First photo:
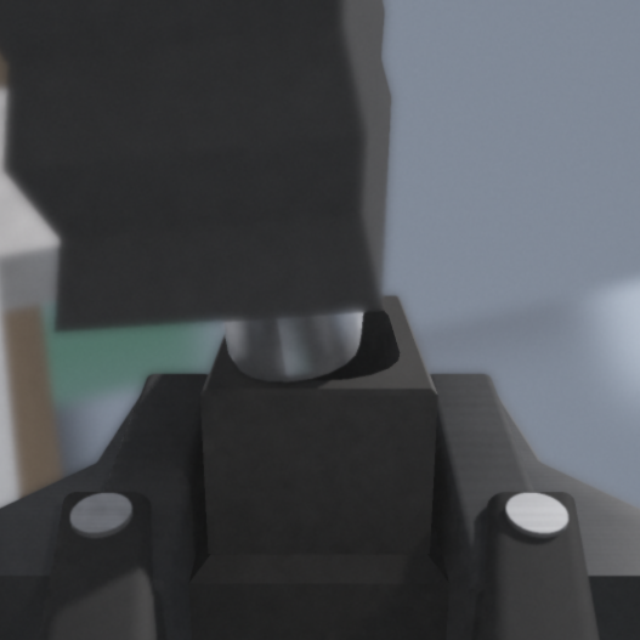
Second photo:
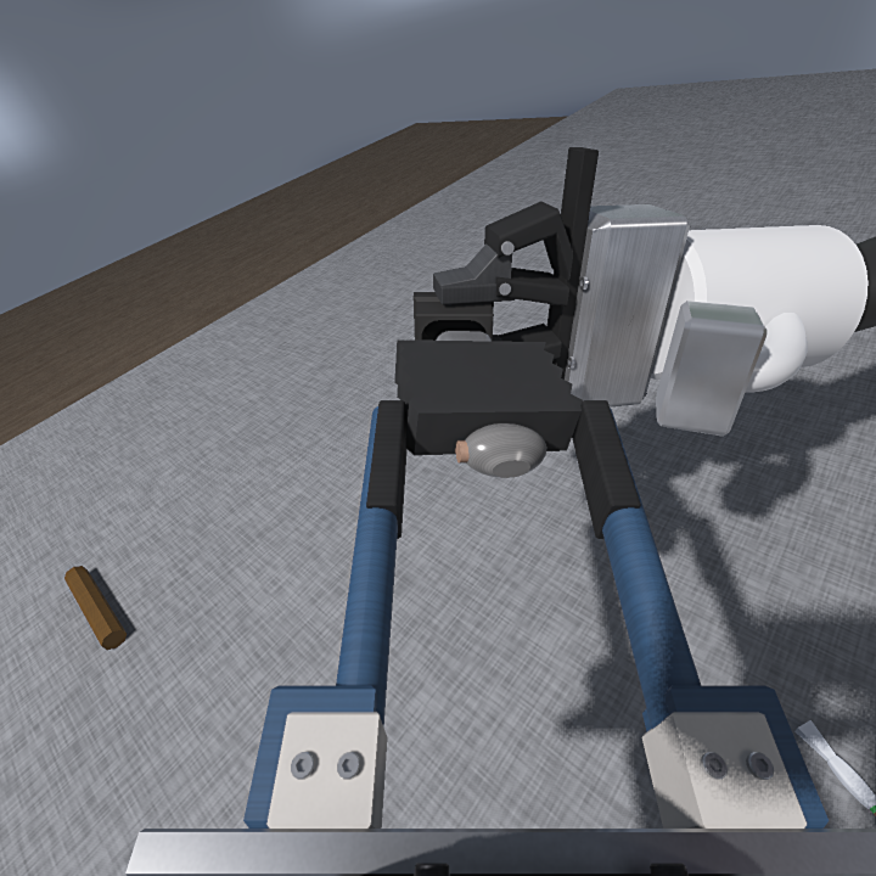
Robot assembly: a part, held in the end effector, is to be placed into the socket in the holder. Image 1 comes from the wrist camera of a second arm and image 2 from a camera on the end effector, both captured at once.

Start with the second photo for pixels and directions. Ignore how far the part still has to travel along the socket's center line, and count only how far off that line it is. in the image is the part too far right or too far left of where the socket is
too far right
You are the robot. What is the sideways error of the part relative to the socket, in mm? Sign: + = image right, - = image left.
+3 mm
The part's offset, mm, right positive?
3 mm
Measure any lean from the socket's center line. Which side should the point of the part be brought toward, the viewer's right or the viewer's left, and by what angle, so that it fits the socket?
The viewer's right, 8.9°
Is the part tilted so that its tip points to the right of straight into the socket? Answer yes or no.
no
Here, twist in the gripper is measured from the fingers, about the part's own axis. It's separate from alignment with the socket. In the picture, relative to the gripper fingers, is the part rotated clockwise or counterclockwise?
It's rotated clockwise.
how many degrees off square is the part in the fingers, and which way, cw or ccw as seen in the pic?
6.4° cw
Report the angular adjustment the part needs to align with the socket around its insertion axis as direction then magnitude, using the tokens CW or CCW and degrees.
CCW 5.9
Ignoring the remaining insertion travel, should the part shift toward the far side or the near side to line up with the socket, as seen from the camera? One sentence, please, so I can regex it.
It should shift toward the near side.
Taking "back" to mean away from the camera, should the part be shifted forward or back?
forward
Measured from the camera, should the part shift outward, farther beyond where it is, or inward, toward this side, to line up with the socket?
Inward
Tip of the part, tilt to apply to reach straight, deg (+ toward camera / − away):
-7.8°
